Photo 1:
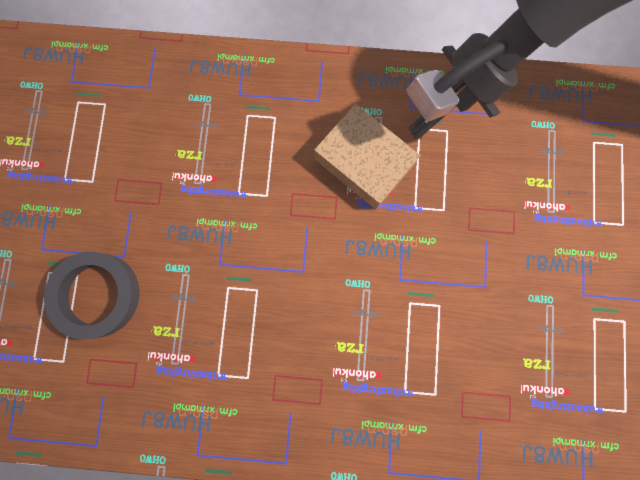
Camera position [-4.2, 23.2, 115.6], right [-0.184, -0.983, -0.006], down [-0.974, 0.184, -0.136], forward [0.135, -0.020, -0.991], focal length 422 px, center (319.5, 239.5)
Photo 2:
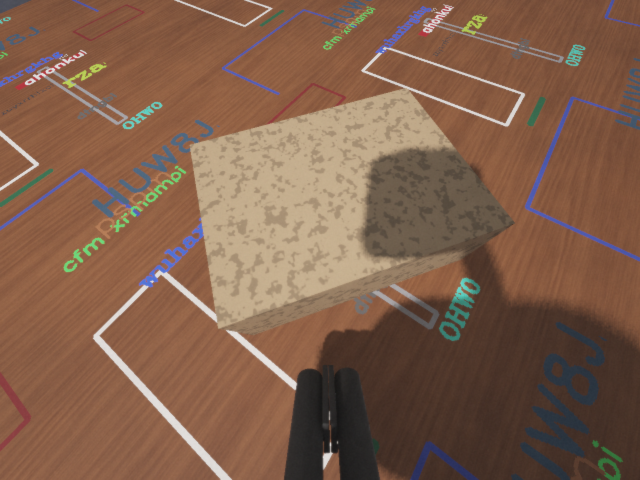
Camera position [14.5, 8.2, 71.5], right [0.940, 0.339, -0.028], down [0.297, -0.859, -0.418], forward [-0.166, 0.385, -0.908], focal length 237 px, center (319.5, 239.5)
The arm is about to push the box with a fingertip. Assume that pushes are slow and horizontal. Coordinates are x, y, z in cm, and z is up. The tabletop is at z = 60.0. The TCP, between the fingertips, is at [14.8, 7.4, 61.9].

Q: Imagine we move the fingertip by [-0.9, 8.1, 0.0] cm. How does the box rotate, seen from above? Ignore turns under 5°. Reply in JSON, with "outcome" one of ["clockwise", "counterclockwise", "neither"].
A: {"outcome": "counterclockwise"}
